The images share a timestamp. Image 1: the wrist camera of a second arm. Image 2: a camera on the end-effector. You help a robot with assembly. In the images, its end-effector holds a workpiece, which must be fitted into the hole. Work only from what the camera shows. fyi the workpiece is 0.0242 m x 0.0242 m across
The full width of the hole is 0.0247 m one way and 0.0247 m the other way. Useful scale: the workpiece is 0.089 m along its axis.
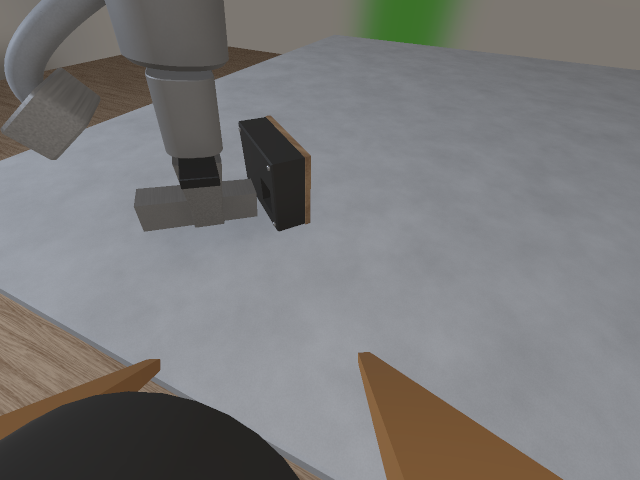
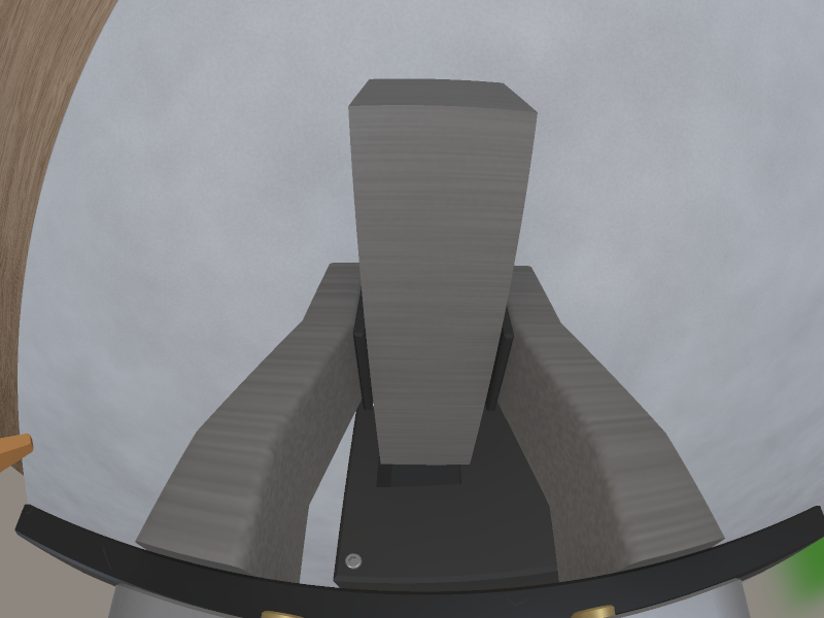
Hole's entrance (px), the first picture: [266, 195]
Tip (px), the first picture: [254, 197]
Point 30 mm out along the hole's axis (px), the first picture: [233, 203]
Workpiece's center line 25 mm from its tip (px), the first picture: [225, 200]
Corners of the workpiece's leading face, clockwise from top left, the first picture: [250, 178], [256, 193], [257, 216], [252, 201]
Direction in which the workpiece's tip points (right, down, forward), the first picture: [0.92, -0.17, 0.34]
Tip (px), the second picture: [425, 427]
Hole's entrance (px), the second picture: [418, 451]
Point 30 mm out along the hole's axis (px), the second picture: [407, 385]
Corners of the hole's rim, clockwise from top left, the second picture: [381, 422], [457, 418], [461, 483], [376, 487]
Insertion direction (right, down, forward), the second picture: [0.10, 0.81, 0.58]
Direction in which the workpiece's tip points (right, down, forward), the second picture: [-0.01, 0.76, 0.65]
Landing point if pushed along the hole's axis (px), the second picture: [427, 448]
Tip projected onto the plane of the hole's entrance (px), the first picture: [265, 194]
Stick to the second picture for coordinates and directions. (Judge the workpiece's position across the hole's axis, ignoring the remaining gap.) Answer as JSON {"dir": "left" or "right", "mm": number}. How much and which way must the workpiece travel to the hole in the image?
{"dir": "left", "mm": 2.9}
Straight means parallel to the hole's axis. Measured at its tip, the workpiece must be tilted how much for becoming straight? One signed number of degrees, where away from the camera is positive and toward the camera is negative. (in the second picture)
-6°
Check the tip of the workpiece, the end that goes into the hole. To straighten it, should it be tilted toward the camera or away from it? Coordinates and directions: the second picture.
Toward the camera
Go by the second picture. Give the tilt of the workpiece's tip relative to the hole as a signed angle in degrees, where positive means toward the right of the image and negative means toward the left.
-6°
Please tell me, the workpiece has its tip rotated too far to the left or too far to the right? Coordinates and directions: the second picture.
Too far to the left.
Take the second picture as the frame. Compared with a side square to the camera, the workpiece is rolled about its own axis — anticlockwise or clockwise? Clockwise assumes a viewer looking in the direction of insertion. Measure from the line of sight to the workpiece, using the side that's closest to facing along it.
Anticlockwise
